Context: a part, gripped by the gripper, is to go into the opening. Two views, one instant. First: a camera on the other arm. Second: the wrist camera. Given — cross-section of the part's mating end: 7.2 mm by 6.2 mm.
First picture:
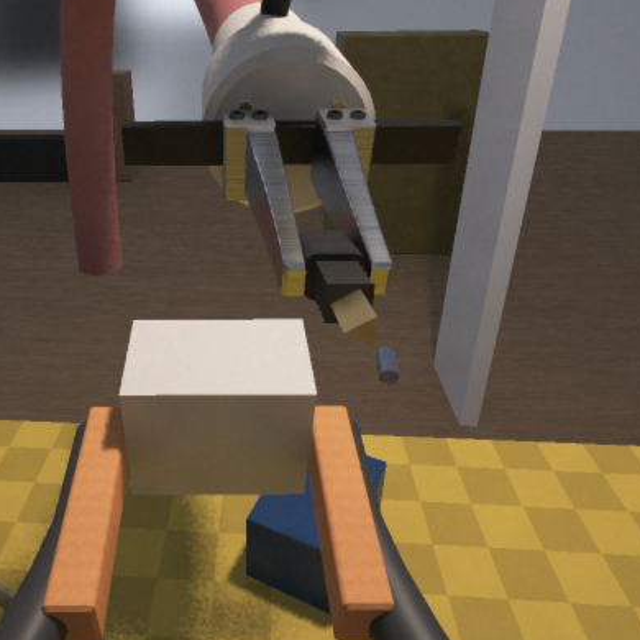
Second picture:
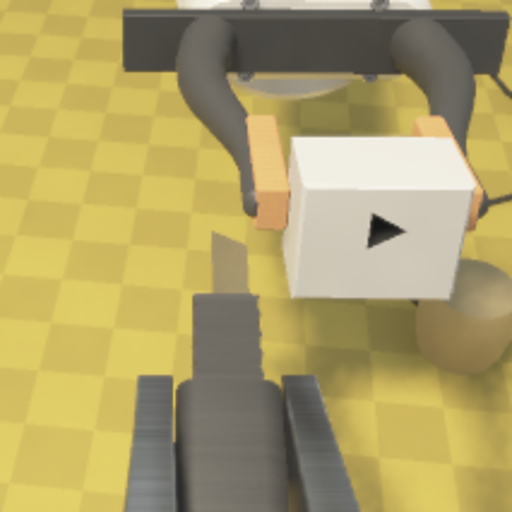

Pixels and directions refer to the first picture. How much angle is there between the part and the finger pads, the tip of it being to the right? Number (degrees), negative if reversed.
-1
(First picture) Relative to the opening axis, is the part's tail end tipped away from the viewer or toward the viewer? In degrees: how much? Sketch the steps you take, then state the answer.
Tip at [364, 332]
50 mm back along its center line: [322, 254]
If it were straight, that would be at [324, 209]
The difference has a component of 40.2 px away from the viewer
At about 3.15 px/mm, that's 40.2 / 3.15 = 12.8 mm
Its tail end leans asin(12.8 / 50) = 15° that way, so its tip points toward the viewer
Final answer: away, 15°
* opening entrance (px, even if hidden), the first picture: [218, 355]
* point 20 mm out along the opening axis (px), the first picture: [218, 291]
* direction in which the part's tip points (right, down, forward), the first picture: [0.00, 0.31, -0.95]
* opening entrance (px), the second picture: [382, 231]
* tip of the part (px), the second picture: [222, 244]
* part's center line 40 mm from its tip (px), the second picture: [228, 453]
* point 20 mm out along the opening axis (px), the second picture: [405, 299]
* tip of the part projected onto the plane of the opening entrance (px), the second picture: [221, 226]
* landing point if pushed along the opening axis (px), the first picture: [371, 352]
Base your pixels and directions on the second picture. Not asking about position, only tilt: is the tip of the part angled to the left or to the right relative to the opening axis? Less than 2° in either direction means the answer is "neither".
right
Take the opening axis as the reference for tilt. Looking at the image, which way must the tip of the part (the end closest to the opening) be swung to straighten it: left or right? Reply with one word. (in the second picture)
left
